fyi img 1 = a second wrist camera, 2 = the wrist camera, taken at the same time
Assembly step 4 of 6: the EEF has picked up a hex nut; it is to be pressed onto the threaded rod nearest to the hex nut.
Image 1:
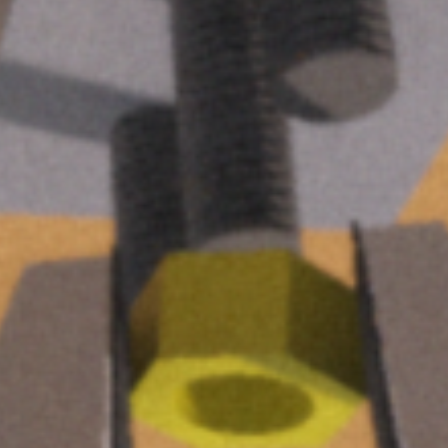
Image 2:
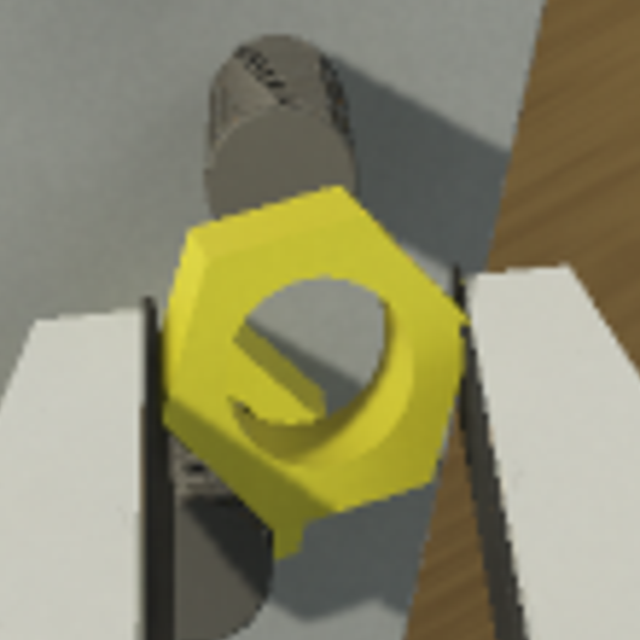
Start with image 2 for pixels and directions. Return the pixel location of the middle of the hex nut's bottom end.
(296, 333)
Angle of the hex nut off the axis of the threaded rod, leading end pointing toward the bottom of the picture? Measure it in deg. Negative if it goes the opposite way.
+1
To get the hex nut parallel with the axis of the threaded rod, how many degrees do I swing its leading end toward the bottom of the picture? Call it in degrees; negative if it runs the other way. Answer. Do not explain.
-1
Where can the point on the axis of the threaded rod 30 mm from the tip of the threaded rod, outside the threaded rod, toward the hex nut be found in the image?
(290, 310)
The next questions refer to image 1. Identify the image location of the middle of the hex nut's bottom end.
(249, 299)
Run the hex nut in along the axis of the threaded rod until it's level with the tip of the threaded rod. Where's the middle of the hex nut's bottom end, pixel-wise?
(241, 214)
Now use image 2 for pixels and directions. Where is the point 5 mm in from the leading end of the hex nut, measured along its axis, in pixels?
(310, 356)
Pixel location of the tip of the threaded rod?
(281, 182)
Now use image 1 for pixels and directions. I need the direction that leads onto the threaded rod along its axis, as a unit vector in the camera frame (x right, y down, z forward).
[-0.11, -0.74, 0.66]
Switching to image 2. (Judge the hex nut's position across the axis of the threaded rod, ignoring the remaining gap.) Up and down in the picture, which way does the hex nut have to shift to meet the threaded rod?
Up
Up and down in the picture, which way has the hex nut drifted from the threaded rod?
Down
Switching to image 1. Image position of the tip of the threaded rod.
(246, 260)
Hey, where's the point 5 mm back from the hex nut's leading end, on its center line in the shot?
(245, 360)
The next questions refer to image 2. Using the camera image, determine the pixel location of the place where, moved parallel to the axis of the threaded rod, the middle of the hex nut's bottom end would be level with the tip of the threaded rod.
(294, 301)
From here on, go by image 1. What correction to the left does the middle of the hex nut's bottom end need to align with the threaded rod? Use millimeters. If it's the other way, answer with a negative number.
-0.1
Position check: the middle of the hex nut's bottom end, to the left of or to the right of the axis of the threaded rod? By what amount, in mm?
0.1 mm left
